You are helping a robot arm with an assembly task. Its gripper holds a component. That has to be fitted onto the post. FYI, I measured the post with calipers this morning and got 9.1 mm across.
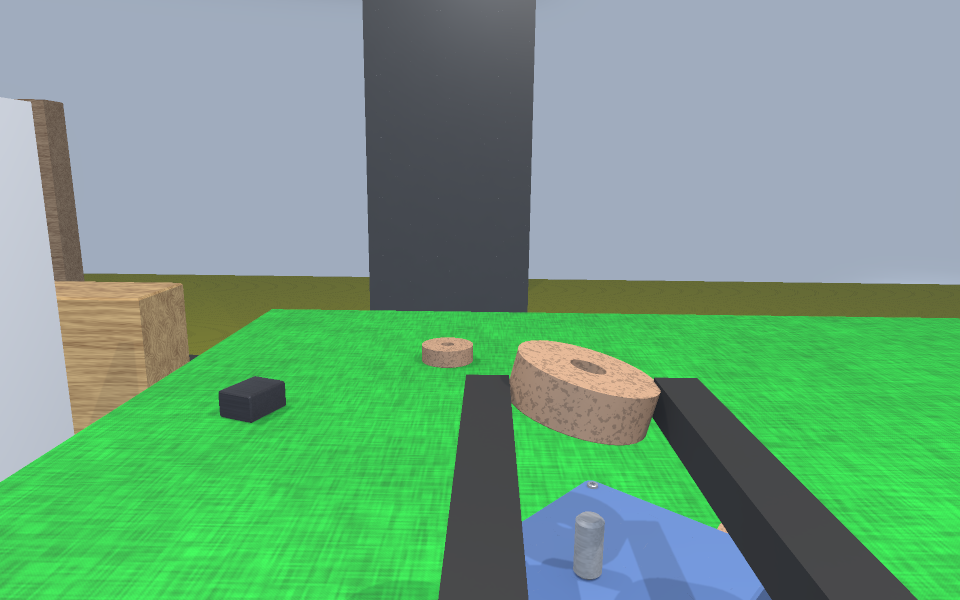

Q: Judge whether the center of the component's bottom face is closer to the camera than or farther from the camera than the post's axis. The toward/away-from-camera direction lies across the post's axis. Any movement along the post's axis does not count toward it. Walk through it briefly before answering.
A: Lower end at [575, 410], post at [590, 517]
Gap along the axis ≈ 39.4 mm
Pushed straight on, it lands at [569, 534]
Its miss has a component of 19.8 px closer to the camera
Scale that way ≈ 1.79 px/mm
Offset = 19.8 / 1.79 = 11.1 mm
=> closer
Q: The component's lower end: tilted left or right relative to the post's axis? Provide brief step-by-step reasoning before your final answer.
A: Lower end at [575, 410]
10 mm back along its center line: [585, 378]
If it were straight, that would be at [576, 376]
The difference has a component of 8.4 px right
At about 3.6 px/mm, that's 8.4 / 3.6 = 2.3 mm
Its top leans asin(2.3 / 10) = 13° that way, so its lower end points left
=> left
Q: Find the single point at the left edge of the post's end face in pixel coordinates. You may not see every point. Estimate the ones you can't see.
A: [579, 516]
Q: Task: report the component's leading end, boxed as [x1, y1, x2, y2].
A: [506, 380, 645, 445]
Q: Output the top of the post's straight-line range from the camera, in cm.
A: 20.9 cm
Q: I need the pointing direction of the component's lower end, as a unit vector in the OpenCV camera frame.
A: [-0.25, 0.95, 0.21]
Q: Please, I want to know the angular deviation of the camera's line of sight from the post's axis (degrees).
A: 60
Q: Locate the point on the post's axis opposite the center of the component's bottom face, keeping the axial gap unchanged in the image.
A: [596, 398]
